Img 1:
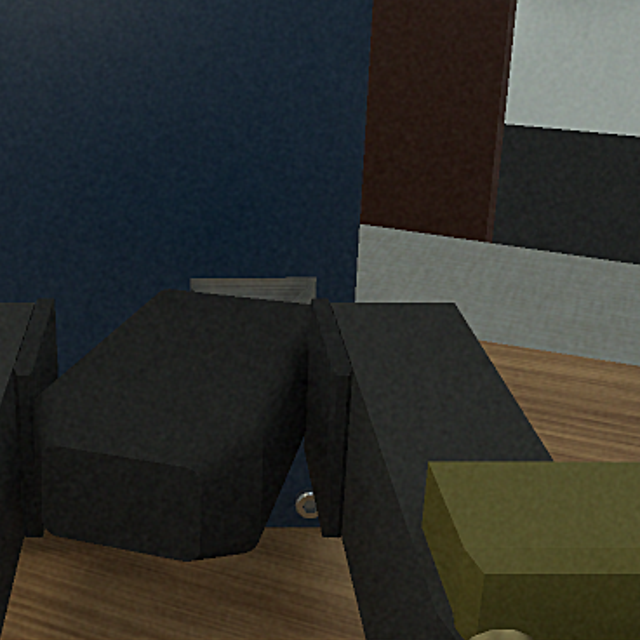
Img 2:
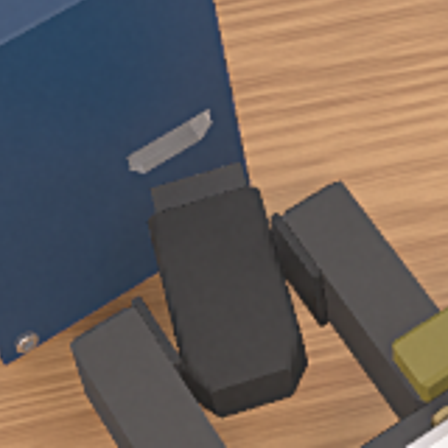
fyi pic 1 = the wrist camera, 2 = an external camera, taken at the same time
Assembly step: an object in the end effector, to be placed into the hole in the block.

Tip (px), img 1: [252, 324]
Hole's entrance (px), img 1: [252, 302]
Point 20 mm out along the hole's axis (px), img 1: [265, 366]
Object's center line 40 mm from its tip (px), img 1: [152, 457]
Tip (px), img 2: [198, 186]
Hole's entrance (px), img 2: [170, 144]
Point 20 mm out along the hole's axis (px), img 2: [222, 215]
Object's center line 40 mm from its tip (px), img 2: [243, 354]
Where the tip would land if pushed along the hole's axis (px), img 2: [163, 139]
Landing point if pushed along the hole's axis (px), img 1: [245, 285]
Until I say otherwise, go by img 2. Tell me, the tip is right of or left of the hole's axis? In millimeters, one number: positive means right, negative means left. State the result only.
-0.5
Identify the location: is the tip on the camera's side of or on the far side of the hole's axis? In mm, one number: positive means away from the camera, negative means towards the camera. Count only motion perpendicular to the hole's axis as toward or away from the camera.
-2.9
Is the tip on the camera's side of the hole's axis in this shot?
Yes
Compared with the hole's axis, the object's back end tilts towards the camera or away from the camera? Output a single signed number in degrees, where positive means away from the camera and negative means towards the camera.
-10.2
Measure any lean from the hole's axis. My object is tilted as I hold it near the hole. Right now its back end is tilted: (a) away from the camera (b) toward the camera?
b
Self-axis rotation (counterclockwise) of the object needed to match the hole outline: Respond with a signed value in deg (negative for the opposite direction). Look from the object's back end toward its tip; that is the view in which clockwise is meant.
0.0
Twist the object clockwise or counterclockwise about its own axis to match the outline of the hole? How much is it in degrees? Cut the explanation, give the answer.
0.0 degrees
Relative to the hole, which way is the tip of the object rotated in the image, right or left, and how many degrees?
Right, 16.2 degrees
